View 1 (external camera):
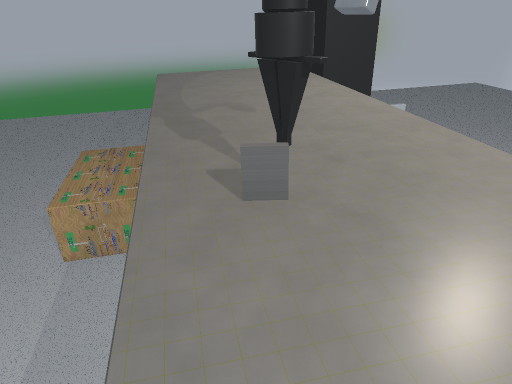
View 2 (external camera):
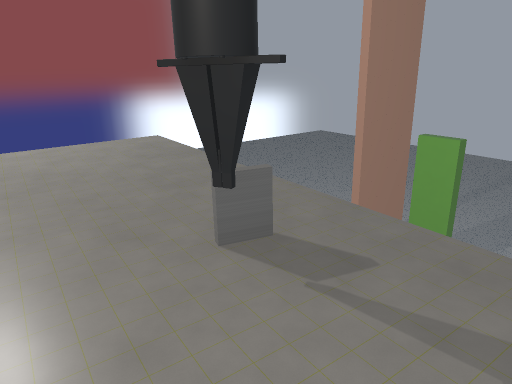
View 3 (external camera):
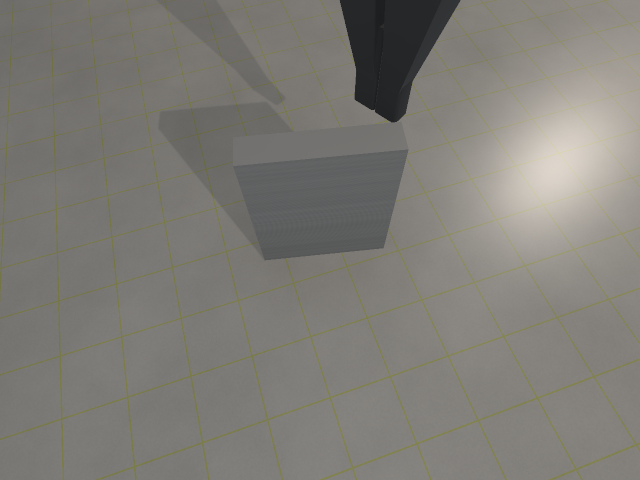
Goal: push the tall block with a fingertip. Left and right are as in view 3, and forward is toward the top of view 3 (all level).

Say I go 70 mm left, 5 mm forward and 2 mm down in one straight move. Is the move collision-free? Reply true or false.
true
